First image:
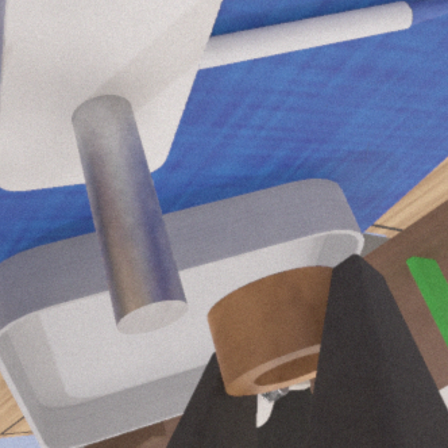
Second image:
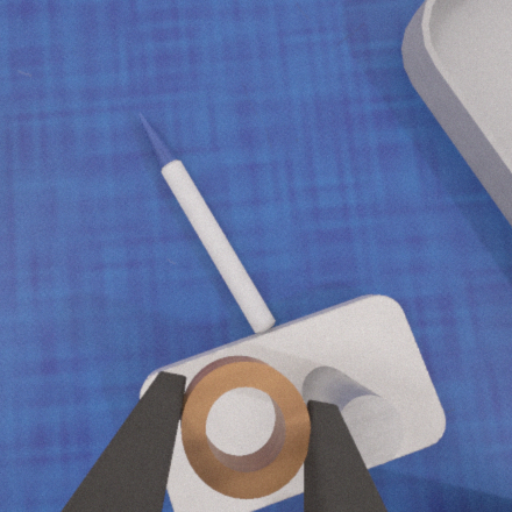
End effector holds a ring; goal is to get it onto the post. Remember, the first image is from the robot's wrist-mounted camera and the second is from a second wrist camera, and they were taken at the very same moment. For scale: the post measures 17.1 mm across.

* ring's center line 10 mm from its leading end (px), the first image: (290, 346)
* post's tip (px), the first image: (153, 317)
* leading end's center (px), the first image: (274, 296)
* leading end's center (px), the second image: (238, 416)
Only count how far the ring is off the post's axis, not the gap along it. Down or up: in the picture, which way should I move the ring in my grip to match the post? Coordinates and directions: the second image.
down
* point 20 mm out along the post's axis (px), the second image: (393, 449)
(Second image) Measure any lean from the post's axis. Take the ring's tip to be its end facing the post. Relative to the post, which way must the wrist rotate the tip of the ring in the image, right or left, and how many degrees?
Right, 3 degrees
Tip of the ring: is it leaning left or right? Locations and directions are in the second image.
Left.
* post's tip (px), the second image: (370, 429)
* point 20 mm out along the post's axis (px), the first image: (175, 406)
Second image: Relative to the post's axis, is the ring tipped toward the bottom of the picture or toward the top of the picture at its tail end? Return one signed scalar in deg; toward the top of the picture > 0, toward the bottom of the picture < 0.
+1
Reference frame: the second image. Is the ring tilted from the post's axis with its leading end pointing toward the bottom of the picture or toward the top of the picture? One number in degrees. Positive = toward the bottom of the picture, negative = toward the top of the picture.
+1
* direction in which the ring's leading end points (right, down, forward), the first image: [-0.28, -0.77, 0.57]
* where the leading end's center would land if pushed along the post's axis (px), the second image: (236, 406)
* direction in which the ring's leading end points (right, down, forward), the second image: [-0.03, 0.19, 0.98]
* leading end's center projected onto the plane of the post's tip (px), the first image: (254, 241)
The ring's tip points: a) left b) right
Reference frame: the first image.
b
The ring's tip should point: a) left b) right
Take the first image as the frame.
a
